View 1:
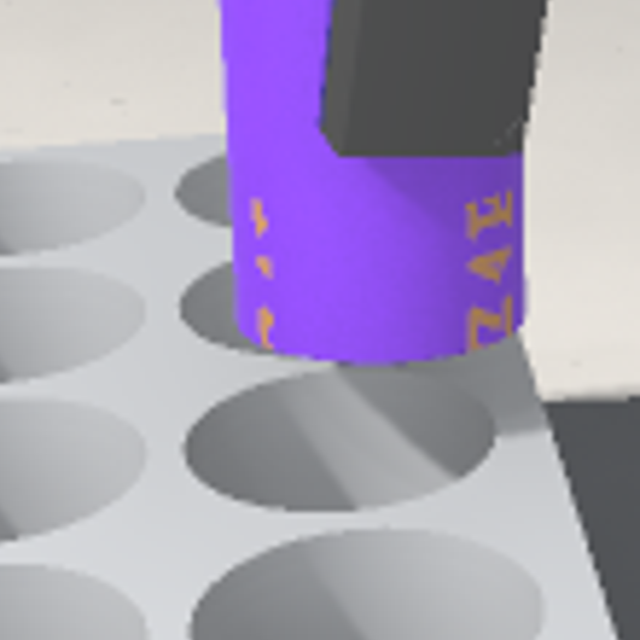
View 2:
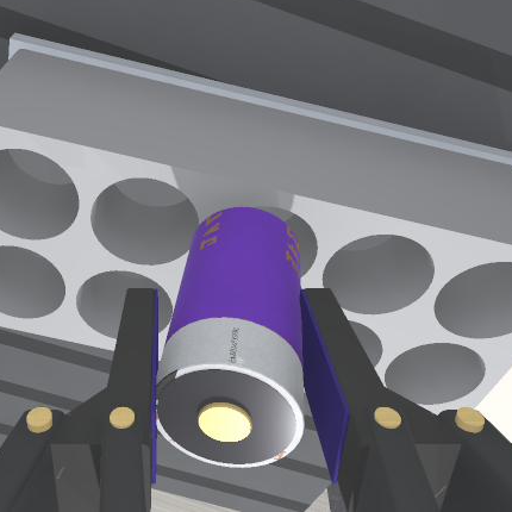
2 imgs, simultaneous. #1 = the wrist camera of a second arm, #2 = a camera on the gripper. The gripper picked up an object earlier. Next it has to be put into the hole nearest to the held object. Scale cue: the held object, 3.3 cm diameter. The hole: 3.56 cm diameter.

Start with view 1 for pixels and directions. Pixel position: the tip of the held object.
(381, 319)
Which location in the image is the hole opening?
(340, 436)
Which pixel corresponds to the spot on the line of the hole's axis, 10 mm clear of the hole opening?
(334, 357)
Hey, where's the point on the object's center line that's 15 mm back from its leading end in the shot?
(377, 191)
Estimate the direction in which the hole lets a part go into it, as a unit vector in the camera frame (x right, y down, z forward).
[0.02, 0.87, 0.49]
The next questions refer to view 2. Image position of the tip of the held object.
(244, 252)
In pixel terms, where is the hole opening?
(262, 250)
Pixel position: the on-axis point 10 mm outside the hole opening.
(263, 270)
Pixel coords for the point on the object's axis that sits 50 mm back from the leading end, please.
(229, 379)
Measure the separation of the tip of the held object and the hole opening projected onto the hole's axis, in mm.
11 mm
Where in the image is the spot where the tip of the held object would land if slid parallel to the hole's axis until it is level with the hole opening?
(243, 231)
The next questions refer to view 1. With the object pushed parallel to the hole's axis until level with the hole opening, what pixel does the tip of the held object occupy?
(387, 401)
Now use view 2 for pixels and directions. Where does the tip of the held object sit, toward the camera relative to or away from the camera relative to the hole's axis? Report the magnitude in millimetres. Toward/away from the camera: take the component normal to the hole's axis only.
toward, 8 mm
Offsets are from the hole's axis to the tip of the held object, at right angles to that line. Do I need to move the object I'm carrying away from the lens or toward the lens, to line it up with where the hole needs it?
I need to move it away from the lens.
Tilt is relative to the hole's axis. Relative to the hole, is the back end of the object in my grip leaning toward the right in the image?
No
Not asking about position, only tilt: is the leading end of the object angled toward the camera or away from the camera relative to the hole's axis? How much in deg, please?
away, 4 degrees
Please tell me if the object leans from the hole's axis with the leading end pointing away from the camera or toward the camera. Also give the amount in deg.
away, 4 degrees
